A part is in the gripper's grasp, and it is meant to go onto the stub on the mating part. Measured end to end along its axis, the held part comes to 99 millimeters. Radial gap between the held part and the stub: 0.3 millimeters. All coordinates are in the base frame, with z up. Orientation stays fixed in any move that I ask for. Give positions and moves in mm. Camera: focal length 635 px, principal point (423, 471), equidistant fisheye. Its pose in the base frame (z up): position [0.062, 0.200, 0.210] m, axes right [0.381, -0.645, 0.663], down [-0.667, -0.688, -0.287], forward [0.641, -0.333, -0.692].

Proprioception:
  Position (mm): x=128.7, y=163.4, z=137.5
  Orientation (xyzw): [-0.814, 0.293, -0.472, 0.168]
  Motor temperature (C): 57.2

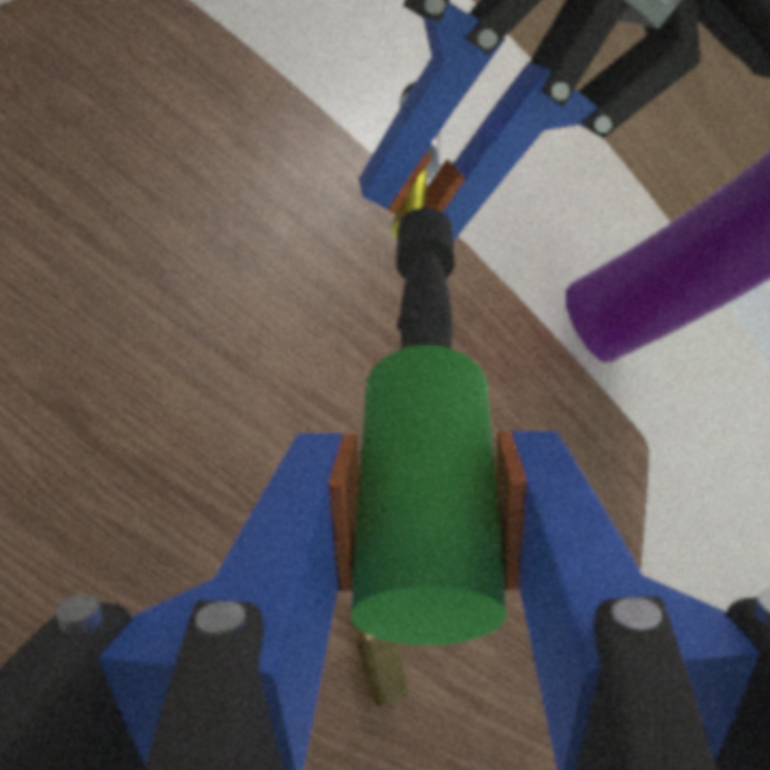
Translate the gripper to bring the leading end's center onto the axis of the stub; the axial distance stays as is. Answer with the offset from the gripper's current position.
x=-1.2, y=0.5, z=-5.5
